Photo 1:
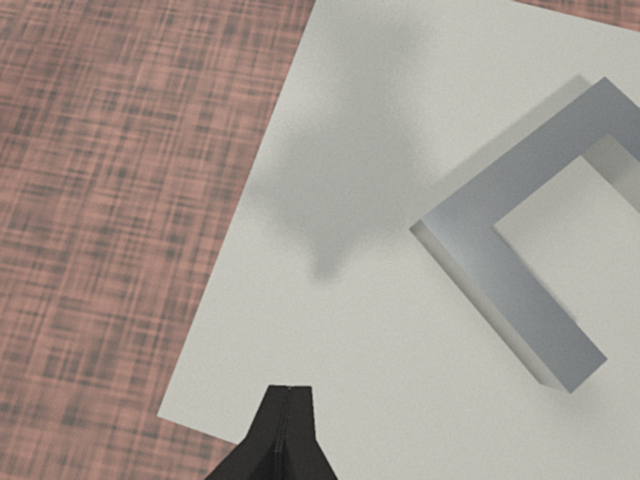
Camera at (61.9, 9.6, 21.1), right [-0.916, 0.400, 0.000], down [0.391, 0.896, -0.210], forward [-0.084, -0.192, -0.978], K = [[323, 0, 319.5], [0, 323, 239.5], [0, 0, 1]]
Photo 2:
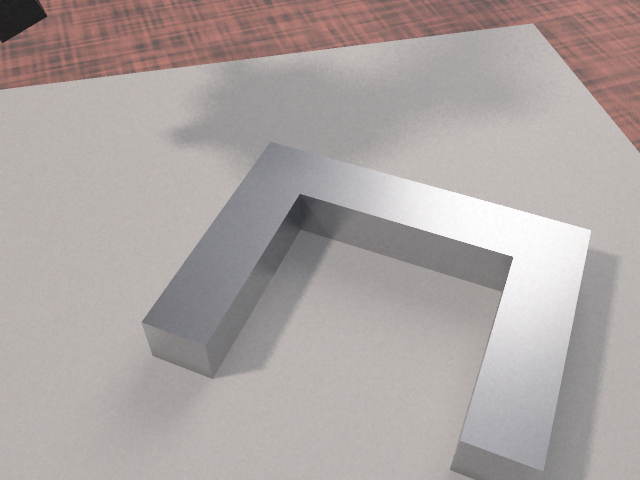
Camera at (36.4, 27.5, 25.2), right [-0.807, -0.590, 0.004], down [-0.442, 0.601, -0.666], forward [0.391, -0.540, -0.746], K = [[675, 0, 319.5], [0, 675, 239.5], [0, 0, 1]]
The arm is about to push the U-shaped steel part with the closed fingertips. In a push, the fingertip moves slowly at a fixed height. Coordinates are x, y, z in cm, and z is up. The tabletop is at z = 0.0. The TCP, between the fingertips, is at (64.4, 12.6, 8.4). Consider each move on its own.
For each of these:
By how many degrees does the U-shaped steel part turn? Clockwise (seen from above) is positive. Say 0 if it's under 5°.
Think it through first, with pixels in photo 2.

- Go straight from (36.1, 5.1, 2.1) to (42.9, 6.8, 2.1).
Center of mass: (387, 269)
Path: (627, 287) to (468, 240)
Looking along the push, its line passes 2.4 cm right of the center of mass.
Pushing on the right turns it counterclockwise.
Answer: -9

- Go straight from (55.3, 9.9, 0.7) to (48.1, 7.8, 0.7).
Center of mass: (387, 269)
Path: (222, 189) to (361, 225)
Looking along the push, its line passes 2.8 cm left of the center of mass.
Pushing on the left turns it clockwise.
Answer: 15

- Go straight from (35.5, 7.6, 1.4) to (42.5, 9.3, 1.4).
Center of mass: (387, 269)
Path: (617, 342) to (449, 289)
Looking along the push, its line passes 0.1 cm left of the center of mass.
That leaves almost no lever to turn it.
Answer: 0

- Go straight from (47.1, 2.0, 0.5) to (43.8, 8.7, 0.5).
Center of mass: (387, 269)
Path: (436, 172) to (426, 279)
Looking along the push, its line passes 1.9 cm left of the center of mass.
Pushing on the left turns it clockwise.
Answer: 15
